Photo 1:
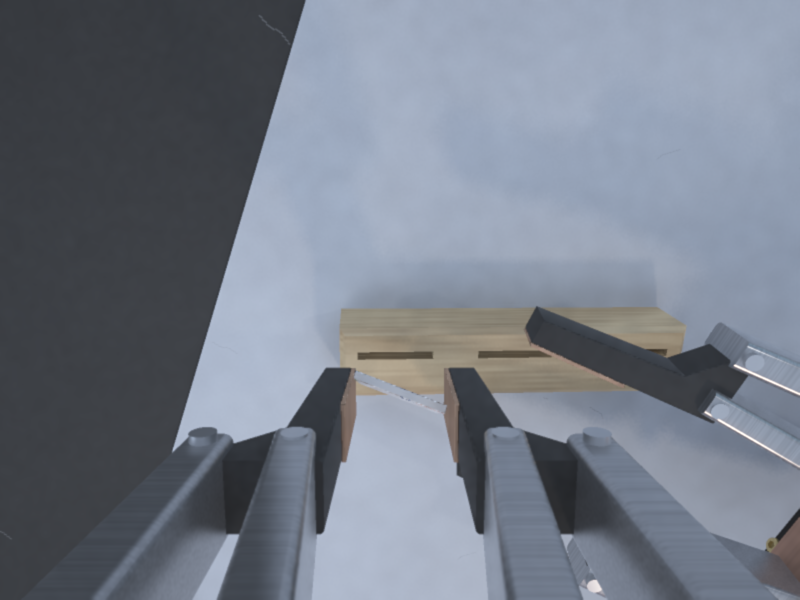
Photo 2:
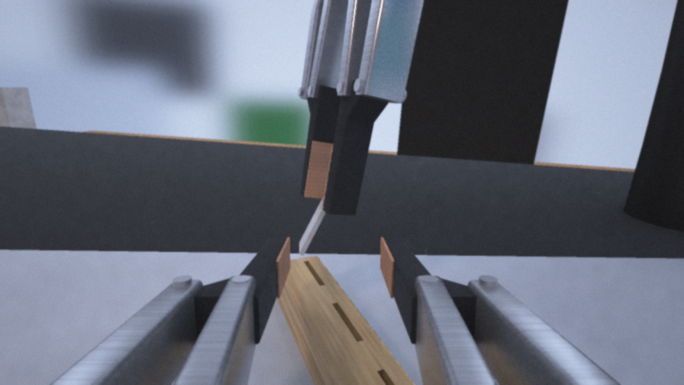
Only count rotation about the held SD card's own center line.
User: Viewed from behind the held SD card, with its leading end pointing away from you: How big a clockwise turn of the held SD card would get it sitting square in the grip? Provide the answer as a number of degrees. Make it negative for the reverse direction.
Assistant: -21
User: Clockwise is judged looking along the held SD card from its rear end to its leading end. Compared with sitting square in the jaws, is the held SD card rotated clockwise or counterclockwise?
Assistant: Clockwise
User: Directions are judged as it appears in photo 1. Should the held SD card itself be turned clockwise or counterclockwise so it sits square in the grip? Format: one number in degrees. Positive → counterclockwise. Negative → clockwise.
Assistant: 21
